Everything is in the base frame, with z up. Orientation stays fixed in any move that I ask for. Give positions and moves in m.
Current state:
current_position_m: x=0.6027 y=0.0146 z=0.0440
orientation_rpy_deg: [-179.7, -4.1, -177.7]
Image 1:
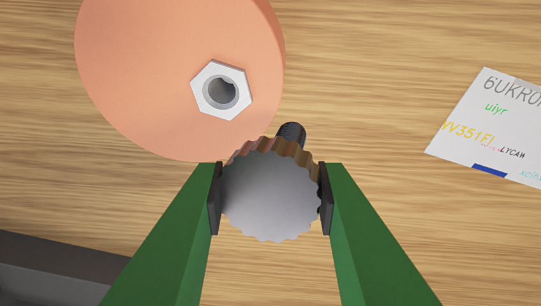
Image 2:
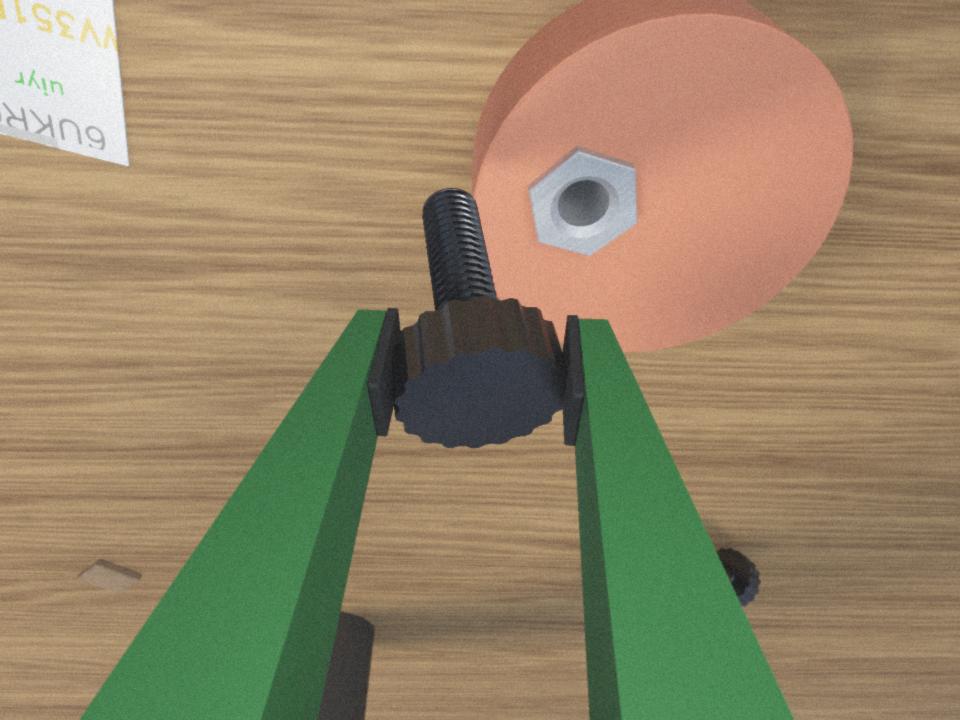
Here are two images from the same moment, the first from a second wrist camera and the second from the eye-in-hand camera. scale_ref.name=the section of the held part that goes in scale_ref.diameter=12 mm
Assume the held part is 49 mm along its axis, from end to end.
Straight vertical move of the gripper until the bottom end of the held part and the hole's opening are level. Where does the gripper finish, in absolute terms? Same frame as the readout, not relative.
x=0.6027 y=0.0146 z=0.0264

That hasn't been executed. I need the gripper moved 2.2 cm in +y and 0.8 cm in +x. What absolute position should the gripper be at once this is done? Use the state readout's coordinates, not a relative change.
x=0.6107 y=0.0366 z=0.0440
